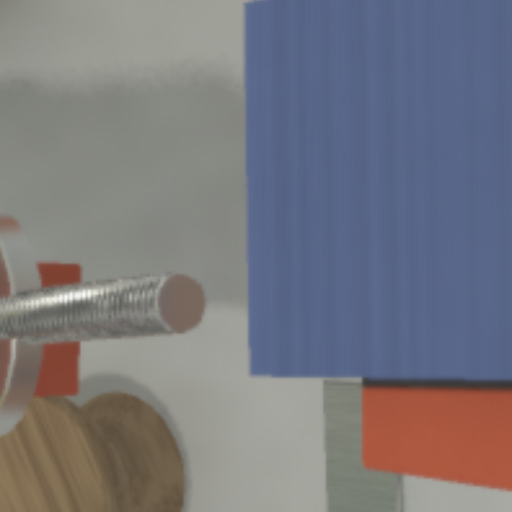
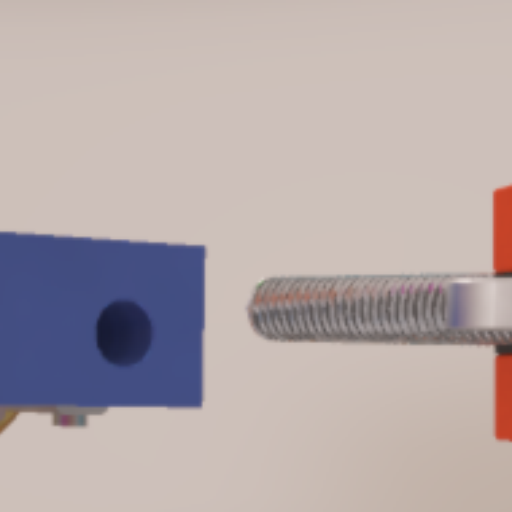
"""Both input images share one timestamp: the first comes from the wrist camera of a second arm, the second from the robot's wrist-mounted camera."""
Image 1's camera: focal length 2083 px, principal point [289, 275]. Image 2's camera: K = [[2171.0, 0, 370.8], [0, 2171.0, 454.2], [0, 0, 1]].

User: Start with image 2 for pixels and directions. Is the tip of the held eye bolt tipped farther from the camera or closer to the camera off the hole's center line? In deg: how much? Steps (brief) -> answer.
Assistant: If it were straight, the held eye bolt would be seen about 36° from end-on
It's seen about 38° from end-on
Its rear end leans 38 - 36 = 2° farther from the camera, so its tip points closer to the camera
=> 2 degrees closer
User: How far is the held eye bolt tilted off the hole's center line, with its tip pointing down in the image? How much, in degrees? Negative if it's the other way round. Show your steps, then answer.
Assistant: Tip at [271, 309]
30 mm back along its center line: [500, 309]
If it were straight, that would be at [491, 302]
The difference has a component of 6.9 px down in the image
At about 12.46 px/mm, that's 6.9 / 12.46 = 0.6 mm
Its rear end leans asin(0.6 / 30) = 1° that way, so its tip points up in the image
=> -1
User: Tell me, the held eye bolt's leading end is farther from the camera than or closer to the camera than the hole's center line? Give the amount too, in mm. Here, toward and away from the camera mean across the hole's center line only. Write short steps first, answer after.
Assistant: Image 2: tip at [271, 309], hole at [125, 333]
Image 1: tip at [181, 302], hole at [331, 267]
Let g be the gap along the axis, d the offset away from image 2's camera, and s the offset downward in image 2
s ≈ -2.0 mm
In image 2 it looks 13.2 mm out along the axis: 0.54 g + 0.84 d + 0.01 s = 13.2
In image 1 it looks 2.5 mm across the axis (down is positive): 0.99 d + 0.11 s = 2.5
Solving: g = 20.2 mm, d = 2.7 mm
=> 2.7 mm farther
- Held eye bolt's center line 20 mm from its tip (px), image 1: [75, 312]
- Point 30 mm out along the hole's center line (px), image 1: [145, 278]
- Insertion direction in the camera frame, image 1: [0.60, -0.03, -0.80]
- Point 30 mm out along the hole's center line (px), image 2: [311, 330]
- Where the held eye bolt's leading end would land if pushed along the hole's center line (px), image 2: [148, 312]
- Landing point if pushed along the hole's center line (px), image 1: [312, 297]
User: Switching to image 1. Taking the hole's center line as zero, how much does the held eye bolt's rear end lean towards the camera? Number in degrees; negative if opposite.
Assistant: -1
